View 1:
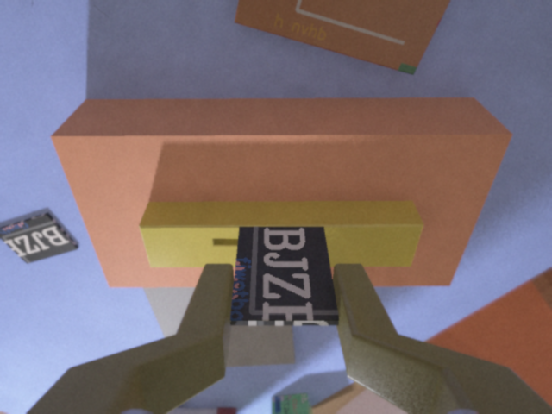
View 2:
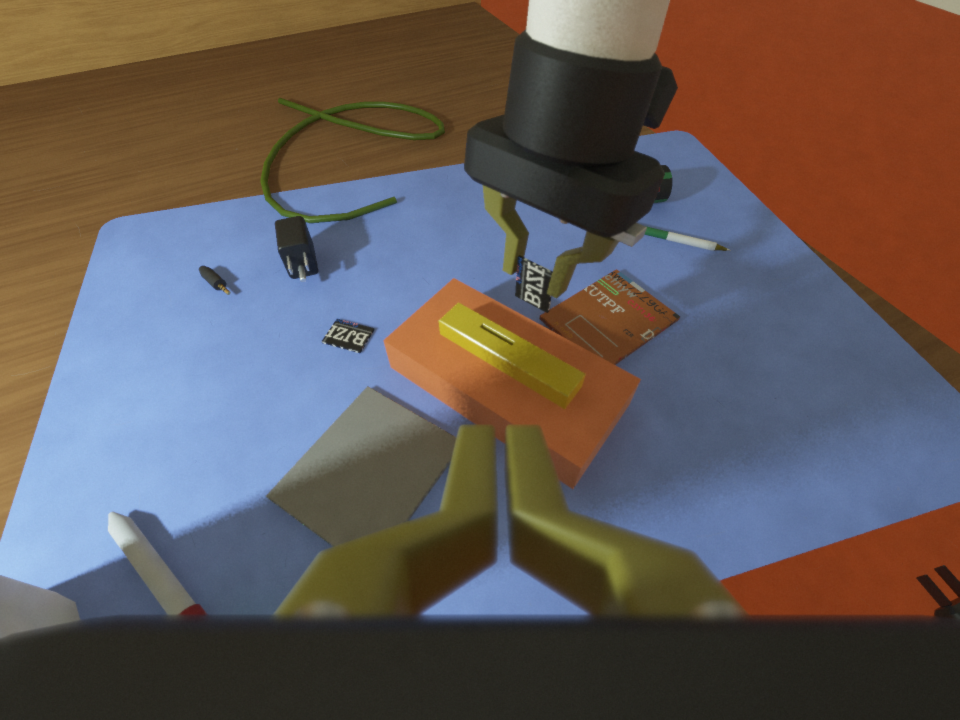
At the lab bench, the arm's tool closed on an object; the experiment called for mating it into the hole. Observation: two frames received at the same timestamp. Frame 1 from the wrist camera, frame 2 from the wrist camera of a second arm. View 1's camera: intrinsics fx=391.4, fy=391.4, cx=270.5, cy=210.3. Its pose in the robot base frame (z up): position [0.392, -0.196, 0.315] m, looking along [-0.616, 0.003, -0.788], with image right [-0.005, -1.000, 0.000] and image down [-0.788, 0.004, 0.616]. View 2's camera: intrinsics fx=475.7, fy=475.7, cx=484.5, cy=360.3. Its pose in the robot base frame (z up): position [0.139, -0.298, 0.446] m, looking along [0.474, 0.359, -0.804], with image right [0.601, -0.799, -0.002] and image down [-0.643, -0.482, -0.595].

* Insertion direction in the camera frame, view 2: [0.00, 0.59, 0.80]

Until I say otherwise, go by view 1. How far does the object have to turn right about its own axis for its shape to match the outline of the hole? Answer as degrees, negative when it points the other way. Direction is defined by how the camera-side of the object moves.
0
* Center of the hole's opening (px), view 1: (248, 242)
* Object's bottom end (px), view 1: (281, 228)
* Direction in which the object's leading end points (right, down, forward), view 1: [0.00, -0.62, 0.79]
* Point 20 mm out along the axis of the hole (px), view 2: (497, 313)
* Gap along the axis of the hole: 17.2 mm
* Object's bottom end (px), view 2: (531, 303)

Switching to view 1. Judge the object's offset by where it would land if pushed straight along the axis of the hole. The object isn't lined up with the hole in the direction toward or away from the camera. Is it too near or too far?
Too near

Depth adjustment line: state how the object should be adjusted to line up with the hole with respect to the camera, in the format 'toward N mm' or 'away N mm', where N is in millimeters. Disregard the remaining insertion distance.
away 21.3 mm
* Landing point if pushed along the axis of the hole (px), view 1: (280, 193)
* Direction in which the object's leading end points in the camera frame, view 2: [0.00, 0.59, 0.80]
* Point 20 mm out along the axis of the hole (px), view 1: (246, 285)
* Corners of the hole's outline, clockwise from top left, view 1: (212, 238), (284, 238), (284, 245), (213, 245)

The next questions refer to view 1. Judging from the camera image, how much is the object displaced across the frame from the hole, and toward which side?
10.2 mm toward the right

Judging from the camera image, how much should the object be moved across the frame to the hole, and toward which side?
10.2 mm toward the left
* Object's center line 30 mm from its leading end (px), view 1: (284, 315)
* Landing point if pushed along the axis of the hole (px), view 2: (529, 322)

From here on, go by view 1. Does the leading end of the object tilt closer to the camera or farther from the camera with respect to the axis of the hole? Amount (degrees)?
0 deg
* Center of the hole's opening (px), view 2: (497, 334)

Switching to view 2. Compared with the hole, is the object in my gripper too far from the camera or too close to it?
It's too far from the camera.

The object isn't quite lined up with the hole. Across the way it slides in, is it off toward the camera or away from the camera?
away
